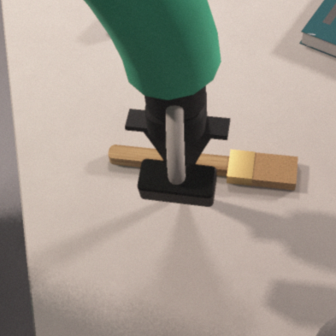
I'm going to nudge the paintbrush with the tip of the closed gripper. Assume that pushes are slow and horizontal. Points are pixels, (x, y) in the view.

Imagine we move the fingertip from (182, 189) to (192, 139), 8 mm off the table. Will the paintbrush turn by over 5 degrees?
Yes.
